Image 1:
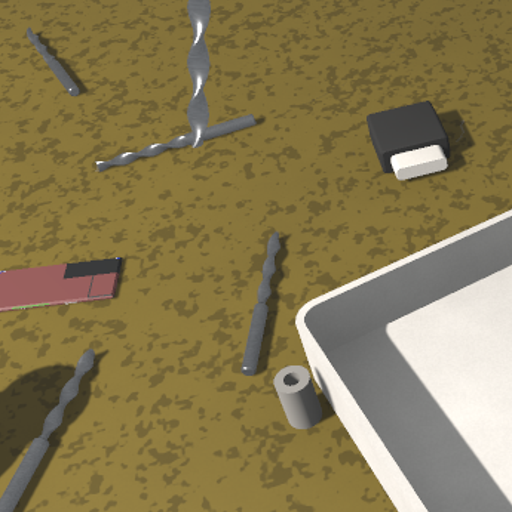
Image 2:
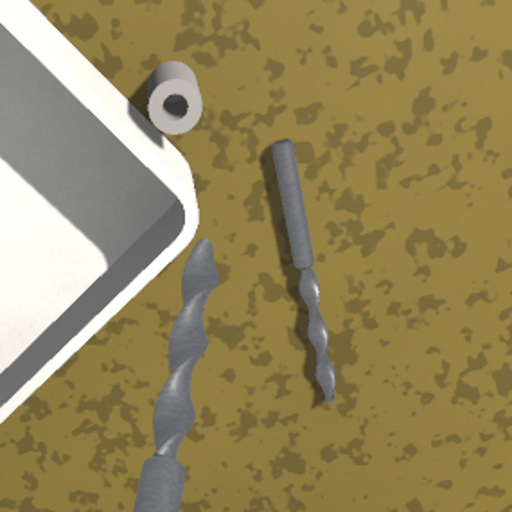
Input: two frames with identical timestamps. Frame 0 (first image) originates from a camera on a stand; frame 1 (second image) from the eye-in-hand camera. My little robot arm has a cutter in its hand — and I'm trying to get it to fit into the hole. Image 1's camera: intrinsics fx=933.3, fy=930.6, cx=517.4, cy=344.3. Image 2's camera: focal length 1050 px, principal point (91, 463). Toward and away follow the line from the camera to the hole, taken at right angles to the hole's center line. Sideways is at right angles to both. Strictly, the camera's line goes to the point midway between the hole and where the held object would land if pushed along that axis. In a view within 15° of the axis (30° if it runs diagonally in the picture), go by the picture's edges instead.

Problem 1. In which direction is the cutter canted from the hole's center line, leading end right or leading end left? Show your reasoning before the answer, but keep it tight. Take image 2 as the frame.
Leading end at (205, 252)
30 mm back along its center line: (170, 437)
If it were straight, that would be at (225, 361)
The difference has a component of 48.7 px left
At about 10.12 px/mm, that's 48.7 / 10.12 = 4.8 mm
Its tail end leans asin(4.8 / 30) = 9° that way, so its leading end points right
Final answer: Right
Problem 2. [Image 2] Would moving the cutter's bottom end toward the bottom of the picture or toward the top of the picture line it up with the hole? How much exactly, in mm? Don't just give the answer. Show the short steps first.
Leading end at (205, 252), hole at (175, 107)
Gap along the axis ≈ 83.3 mm
Pushed straight in, it lands at (177, 97)
Its miss has a component of 9.3 px toward the top of the picture
Scale that way ≈ 5.49 px/mm
Offset = 9.3 / 5.49 = 1.7 mm
Final answer: Down, 1.7 mm
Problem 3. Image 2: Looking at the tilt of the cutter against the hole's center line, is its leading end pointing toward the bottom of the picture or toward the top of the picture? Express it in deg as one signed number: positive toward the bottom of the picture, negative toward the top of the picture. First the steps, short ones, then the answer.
Leading end at (205, 252)
30 mm back along its center line: (170, 437)
If it were straight, that would be at (225, 361)
The difference has a component of 87.2 px toward the bottom of the picture
At about 8.95 px/mm, that's 87.2 / 8.95 = 9.7 mm
Its tail end leans asin(9.7 / 30) = 19° that way, so its leading end points toward the top of the picture
Final answer: -19
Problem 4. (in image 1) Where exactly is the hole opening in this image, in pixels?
(291, 379)
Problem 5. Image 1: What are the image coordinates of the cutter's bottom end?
(197, 143)
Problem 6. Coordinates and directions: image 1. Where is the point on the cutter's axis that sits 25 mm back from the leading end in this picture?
(198, 27)
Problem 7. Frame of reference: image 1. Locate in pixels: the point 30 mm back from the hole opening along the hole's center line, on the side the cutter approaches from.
(265, 307)
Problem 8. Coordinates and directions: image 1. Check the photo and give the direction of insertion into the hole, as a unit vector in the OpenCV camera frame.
[0.05, 0.65, 0.76]
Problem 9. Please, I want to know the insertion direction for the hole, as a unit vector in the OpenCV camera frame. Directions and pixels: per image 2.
[0.03, -0.52, 0.85]
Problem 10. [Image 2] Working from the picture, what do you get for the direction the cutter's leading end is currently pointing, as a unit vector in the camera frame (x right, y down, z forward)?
[0.19, -0.76, 0.62]
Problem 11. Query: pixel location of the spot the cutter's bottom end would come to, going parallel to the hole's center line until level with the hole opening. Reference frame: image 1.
(288, 383)
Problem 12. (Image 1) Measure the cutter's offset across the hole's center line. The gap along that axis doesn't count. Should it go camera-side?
No.
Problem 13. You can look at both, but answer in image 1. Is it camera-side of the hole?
Yes.
